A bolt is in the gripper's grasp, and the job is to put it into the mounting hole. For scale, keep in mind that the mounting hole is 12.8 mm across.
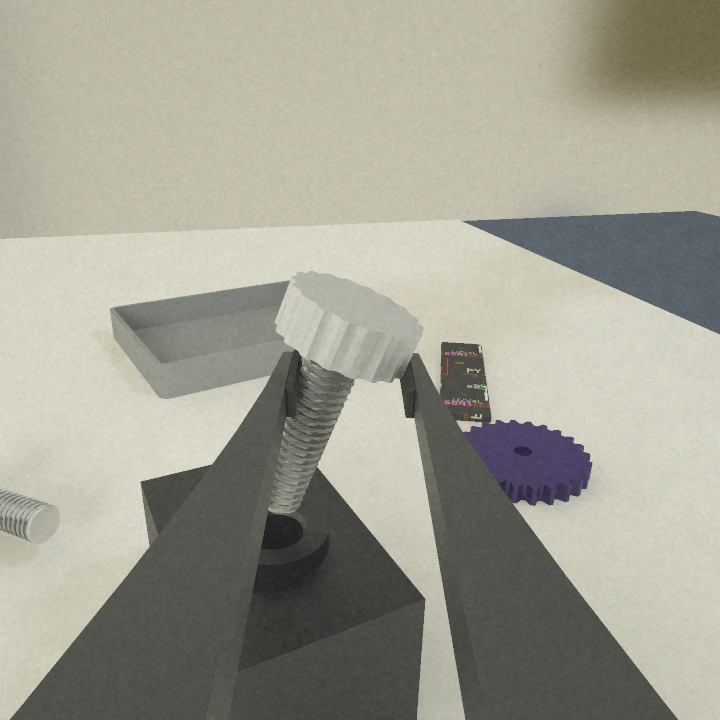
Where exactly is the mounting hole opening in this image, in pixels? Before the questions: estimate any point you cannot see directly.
(275, 527)

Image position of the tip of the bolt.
(275, 498)

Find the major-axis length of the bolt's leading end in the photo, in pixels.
50 px

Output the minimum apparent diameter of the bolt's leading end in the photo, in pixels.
29 px

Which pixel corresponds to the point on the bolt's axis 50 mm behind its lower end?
(356, 306)

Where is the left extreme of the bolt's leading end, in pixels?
(251, 492)

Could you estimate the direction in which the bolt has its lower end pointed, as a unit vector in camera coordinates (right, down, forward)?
[-0.38, 0.85, 0.36]

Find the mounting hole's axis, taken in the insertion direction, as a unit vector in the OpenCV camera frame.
[-0.02, 0.92, 0.39]

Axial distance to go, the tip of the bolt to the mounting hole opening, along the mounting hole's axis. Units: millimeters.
6.5 mm

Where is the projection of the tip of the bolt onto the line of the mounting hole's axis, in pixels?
(274, 504)

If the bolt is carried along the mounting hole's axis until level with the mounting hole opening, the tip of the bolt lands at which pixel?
(276, 521)

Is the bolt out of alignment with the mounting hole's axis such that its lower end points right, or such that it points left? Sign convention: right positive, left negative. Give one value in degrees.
-21.2

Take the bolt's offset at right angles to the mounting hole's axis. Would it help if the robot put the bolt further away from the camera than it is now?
No
